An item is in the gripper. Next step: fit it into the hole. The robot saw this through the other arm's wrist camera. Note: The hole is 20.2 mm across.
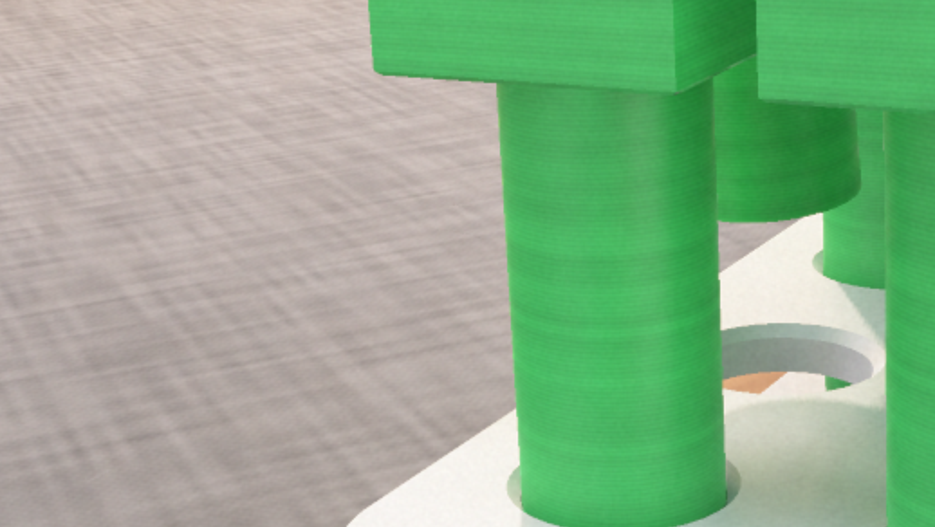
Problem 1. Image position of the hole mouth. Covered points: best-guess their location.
(781, 357)
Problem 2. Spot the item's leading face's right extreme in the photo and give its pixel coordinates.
(861, 183)
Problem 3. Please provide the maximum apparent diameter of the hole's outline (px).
182 px
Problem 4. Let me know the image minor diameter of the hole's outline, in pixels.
63 px
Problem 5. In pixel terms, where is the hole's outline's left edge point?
(691, 357)
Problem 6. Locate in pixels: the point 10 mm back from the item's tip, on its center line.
(761, 105)
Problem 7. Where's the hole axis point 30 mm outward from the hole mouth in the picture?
(775, 98)
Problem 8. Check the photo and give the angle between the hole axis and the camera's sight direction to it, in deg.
69°
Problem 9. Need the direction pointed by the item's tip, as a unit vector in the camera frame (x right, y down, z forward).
[0.15, 0.94, 0.31]
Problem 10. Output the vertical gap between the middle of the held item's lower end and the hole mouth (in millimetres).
19 mm
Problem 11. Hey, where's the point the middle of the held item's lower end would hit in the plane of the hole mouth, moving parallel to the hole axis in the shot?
(773, 353)
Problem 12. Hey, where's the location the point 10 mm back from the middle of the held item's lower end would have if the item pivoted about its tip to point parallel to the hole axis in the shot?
(767, 103)
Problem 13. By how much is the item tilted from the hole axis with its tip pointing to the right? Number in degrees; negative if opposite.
4
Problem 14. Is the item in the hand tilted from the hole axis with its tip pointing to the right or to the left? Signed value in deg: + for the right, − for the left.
4
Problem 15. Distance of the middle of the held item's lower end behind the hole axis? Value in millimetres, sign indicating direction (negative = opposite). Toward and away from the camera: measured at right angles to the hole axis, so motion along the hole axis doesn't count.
1
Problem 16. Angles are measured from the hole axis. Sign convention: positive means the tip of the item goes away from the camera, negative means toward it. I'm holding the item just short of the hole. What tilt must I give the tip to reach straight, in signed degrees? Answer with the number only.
-3
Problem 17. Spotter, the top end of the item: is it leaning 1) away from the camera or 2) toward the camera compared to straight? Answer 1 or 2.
2
